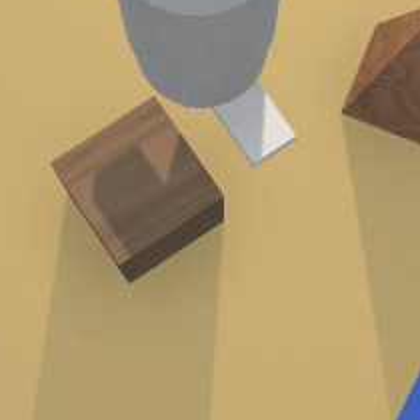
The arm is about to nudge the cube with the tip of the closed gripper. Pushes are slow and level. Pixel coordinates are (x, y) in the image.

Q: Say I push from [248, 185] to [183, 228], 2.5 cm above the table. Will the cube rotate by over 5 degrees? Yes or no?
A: Yes
